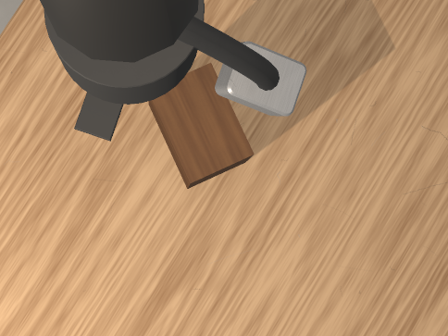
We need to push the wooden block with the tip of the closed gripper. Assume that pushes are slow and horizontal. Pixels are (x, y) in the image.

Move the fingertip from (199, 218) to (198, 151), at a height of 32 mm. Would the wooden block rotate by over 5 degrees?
No
